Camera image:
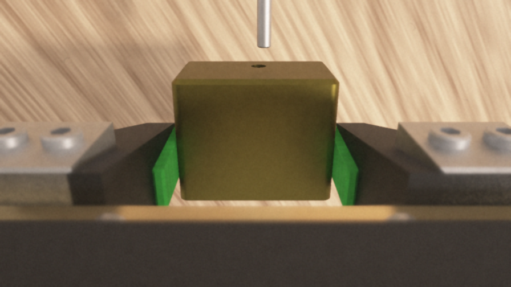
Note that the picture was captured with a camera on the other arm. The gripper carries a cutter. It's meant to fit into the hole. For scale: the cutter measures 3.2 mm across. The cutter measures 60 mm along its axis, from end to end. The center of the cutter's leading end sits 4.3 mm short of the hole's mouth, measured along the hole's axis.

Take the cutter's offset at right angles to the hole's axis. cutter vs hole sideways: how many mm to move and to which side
1.2 mm, left

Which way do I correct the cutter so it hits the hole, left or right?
left

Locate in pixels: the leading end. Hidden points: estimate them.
[264, 47]

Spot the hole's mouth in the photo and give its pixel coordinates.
[258, 66]

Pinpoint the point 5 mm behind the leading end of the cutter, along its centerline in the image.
[264, 24]

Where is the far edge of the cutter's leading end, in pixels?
[263, 45]

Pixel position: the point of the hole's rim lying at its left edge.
[250, 66]

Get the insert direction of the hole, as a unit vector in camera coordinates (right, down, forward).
[0.00, 0.92, 0.38]

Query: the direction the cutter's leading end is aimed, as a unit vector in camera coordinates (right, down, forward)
[0.00, 0.92, 0.40]

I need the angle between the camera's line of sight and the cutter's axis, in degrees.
80°

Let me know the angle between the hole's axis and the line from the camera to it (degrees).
79°

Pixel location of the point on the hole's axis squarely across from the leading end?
[258, 47]

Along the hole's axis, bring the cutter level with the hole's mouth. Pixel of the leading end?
[263, 65]

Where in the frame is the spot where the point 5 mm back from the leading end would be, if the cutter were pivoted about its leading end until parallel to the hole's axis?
[264, 24]
